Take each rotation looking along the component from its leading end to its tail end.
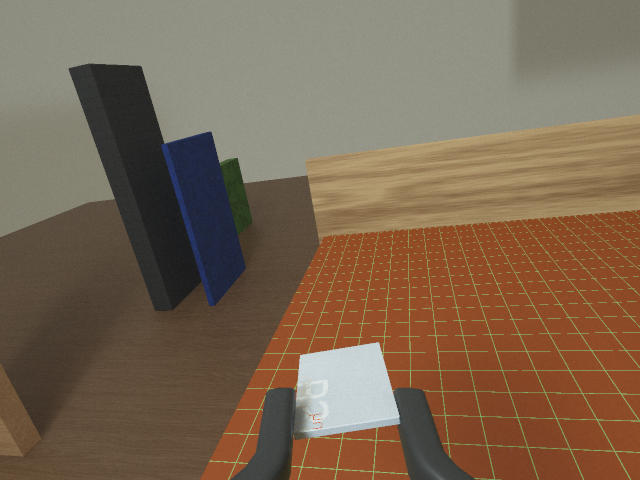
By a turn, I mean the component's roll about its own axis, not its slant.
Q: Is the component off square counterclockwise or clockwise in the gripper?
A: Clockwise
